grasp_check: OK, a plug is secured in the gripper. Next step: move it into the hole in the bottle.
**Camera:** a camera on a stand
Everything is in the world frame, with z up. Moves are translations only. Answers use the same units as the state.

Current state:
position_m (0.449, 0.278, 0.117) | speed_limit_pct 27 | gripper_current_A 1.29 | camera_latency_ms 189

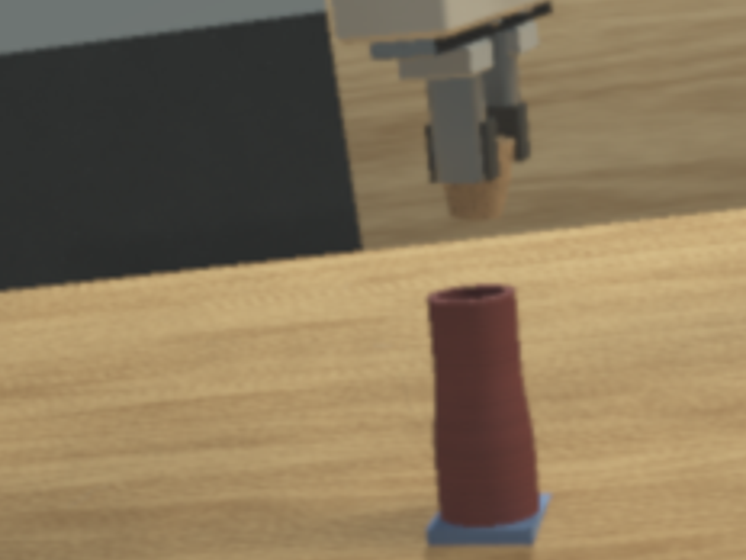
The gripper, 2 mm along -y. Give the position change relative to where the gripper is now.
(0.000, -0.002, 0.000)
